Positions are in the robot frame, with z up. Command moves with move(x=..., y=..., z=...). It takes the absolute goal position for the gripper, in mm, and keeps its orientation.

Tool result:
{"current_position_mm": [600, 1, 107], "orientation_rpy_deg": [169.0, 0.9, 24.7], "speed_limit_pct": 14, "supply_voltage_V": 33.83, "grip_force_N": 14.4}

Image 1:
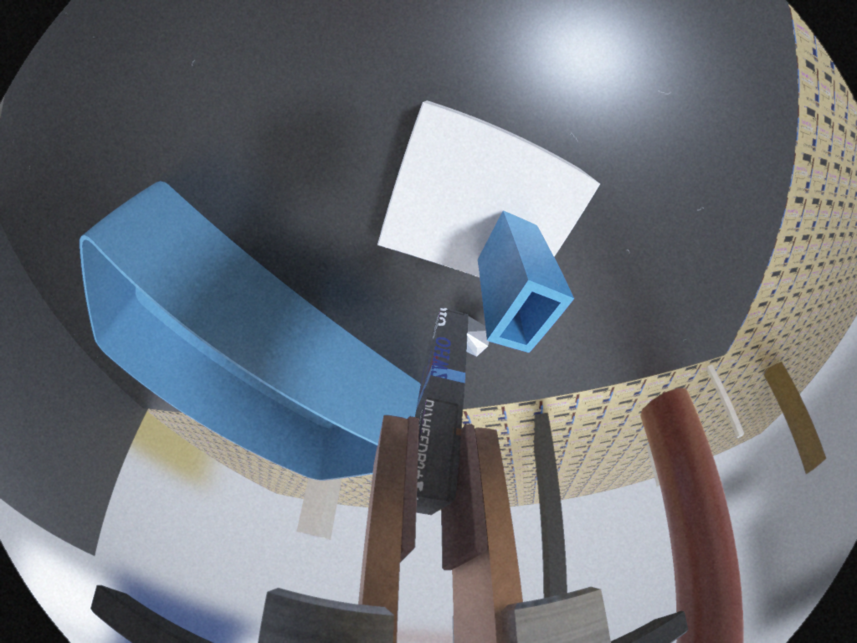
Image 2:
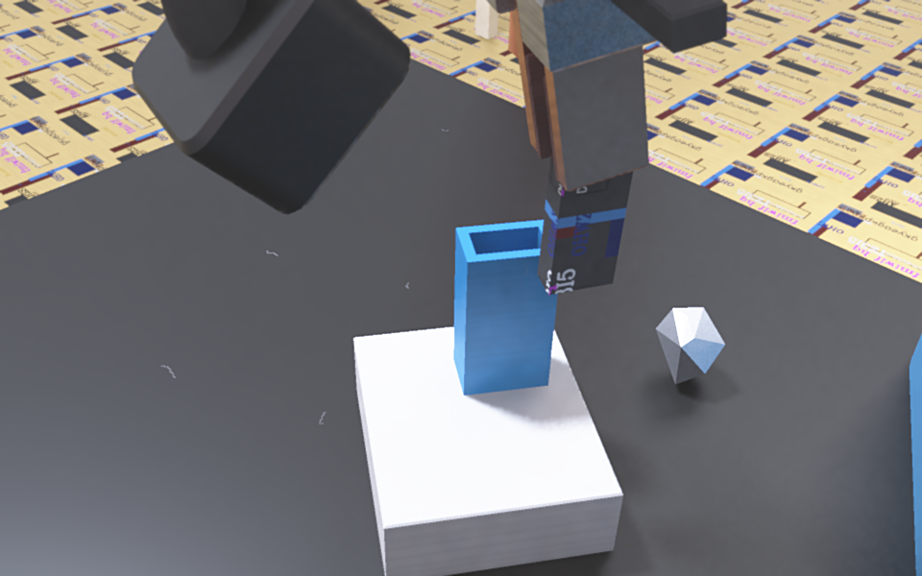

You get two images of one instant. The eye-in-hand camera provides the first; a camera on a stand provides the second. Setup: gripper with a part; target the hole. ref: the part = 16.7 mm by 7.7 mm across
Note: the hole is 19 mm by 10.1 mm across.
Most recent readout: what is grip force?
14.4 N
